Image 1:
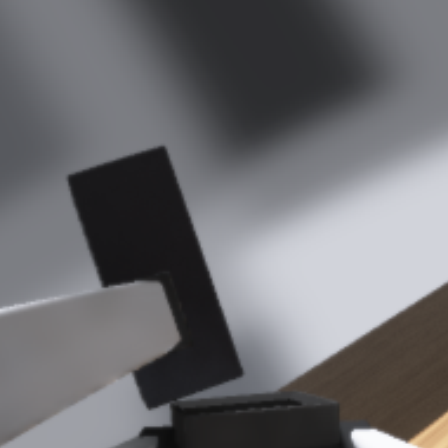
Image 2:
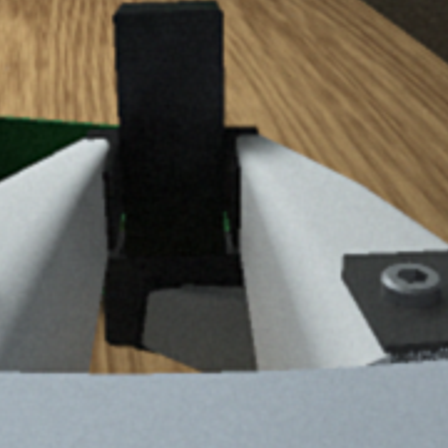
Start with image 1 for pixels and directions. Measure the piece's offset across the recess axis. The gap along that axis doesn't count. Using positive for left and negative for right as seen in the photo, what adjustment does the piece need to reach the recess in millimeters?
-13.8 mm

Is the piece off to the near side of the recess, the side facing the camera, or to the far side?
near

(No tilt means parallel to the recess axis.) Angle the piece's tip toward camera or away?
toward

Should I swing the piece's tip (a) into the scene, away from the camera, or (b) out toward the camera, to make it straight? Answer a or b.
b

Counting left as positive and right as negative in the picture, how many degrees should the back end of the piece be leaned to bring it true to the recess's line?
-15°

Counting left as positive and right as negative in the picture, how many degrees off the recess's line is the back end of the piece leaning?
15°

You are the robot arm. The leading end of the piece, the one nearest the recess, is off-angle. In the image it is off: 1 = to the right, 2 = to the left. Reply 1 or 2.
1
